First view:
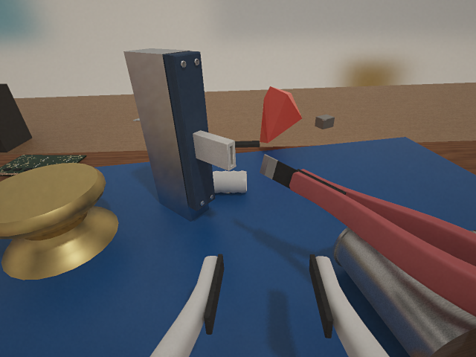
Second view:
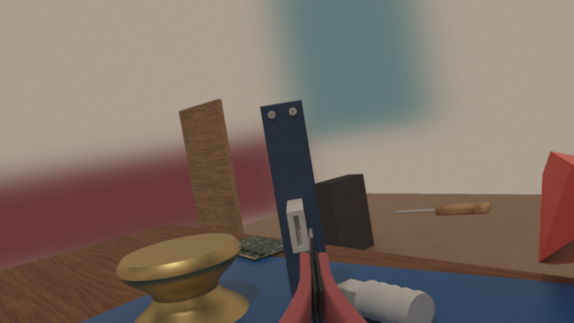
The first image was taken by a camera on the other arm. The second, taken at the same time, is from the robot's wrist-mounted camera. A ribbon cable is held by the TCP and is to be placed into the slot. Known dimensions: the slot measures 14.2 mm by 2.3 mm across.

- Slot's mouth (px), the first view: (231, 156)
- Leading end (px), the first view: (262, 163)
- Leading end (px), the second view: (310, 243)
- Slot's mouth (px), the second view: (298, 231)
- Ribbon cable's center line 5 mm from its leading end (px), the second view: (310, 248)
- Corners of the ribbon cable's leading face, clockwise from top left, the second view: (308, 228), (311, 228), (311, 258), (308, 258)
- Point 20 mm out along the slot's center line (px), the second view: (298, 242)
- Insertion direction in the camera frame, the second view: [0.01, -0.06, 1.00]
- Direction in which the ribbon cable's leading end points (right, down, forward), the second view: [0.00, -0.21, 0.98]
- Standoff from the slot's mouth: 21.7 mm
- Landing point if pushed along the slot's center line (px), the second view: (308, 231)
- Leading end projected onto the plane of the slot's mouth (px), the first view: (236, 154)
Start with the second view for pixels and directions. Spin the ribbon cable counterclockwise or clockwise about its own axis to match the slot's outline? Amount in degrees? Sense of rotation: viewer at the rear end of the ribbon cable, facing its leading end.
9° counterclockwise
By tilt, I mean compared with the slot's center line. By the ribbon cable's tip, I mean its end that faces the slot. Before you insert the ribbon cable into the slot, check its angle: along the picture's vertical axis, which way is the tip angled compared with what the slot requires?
Up
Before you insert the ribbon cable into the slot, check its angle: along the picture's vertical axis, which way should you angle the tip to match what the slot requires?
Down
